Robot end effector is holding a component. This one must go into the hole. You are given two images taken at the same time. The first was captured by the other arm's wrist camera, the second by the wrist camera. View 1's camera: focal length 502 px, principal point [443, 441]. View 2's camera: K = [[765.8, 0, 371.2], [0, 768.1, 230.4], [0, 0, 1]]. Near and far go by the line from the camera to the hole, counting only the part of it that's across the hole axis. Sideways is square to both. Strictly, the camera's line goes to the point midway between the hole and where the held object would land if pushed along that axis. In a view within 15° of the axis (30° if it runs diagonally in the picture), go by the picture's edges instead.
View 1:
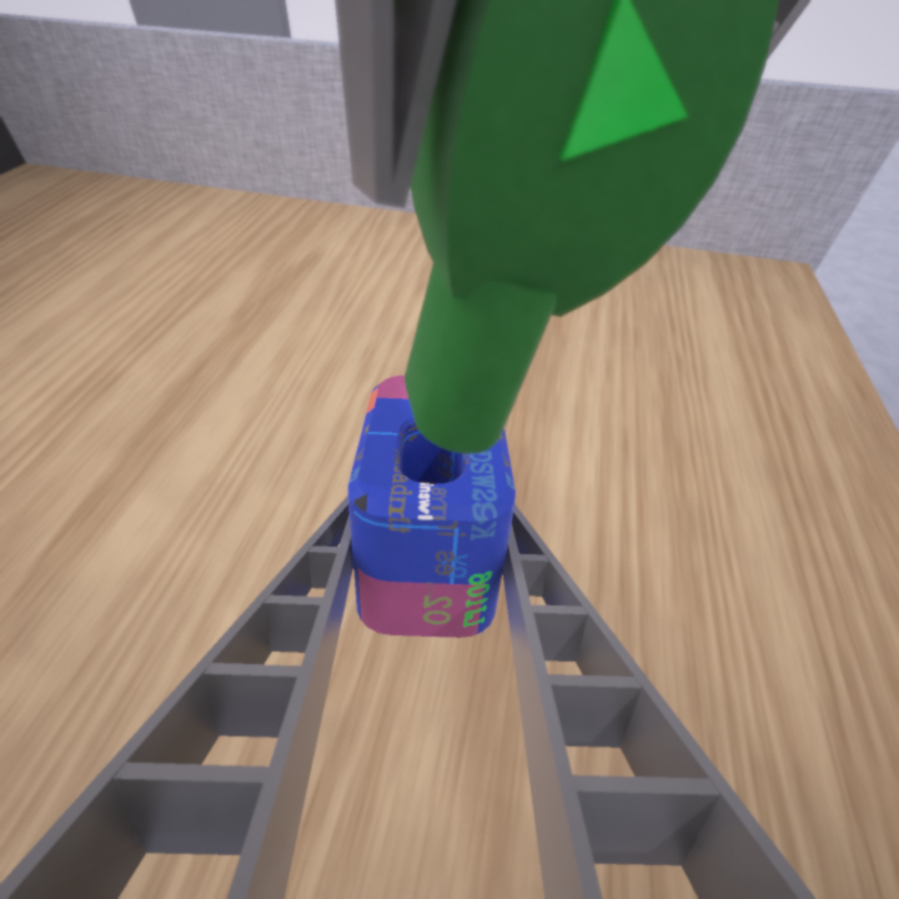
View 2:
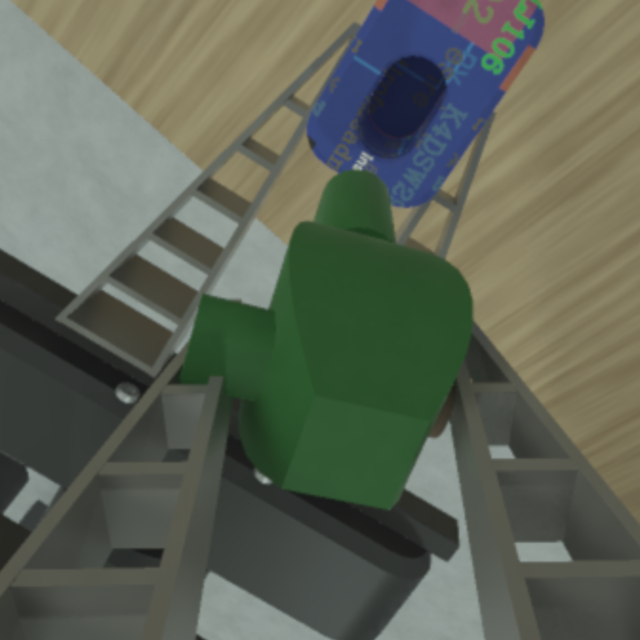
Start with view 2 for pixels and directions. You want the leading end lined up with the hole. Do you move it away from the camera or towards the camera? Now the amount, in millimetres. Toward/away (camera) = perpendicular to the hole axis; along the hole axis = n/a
16.4 mm towards
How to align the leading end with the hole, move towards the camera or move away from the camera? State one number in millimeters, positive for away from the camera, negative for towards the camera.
-16.4
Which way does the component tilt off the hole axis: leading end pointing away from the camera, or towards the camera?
towards
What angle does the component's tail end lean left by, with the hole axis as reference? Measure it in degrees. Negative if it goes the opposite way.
-11.9
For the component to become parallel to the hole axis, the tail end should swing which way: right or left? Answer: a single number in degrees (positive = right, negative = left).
-11.9
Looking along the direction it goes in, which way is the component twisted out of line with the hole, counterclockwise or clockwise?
It's twisted 13.2° counterclockwise out of line.
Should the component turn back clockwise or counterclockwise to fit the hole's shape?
clockwise
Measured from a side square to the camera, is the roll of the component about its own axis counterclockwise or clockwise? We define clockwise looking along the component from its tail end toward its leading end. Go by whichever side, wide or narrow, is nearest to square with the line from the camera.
clockwise
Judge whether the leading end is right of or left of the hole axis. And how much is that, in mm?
0.4 mm left
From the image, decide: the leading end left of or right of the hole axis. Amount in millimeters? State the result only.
0.4 mm left
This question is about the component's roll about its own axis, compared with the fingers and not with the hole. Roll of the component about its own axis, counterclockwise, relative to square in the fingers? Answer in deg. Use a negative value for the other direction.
-16.4
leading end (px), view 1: [448, 408]
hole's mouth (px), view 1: [432, 446]
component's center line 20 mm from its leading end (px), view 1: [497, 260]
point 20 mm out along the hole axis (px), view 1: [437, 341]
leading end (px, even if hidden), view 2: [348, 219]
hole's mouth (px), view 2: [401, 109]
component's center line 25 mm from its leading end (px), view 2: [350, 305]
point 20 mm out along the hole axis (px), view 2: [389, 135]
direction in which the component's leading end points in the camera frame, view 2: [-0.04, -0.48, 0.88]
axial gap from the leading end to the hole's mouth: 17.7 mm
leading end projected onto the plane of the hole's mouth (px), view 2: [362, 187]
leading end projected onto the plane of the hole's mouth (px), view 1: [442, 508]
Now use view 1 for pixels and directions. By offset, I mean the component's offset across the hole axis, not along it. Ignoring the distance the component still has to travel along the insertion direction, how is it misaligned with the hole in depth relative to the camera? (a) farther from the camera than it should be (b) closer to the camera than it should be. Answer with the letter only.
b
